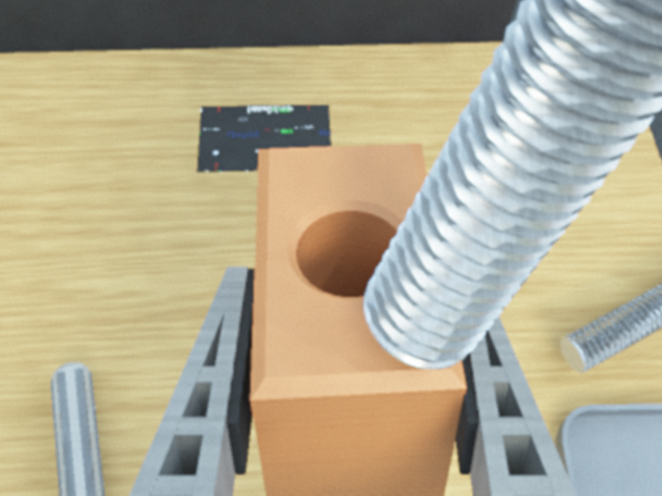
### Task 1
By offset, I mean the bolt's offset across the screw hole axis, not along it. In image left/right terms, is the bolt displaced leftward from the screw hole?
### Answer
No

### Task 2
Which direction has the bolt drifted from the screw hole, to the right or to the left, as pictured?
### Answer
It has drifted to the right.

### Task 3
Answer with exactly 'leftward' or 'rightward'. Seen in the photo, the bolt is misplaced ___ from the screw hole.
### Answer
rightward

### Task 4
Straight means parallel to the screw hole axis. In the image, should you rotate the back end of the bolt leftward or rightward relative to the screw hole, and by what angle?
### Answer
Leftward, 17°

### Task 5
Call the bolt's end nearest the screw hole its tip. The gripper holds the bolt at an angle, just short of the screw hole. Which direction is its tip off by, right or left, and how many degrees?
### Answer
Left, 17 degrees

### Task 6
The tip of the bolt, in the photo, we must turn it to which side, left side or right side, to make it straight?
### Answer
right

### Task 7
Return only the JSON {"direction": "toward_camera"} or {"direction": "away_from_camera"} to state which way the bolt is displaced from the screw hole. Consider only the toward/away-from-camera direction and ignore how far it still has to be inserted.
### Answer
{"direction": "toward_camera"}
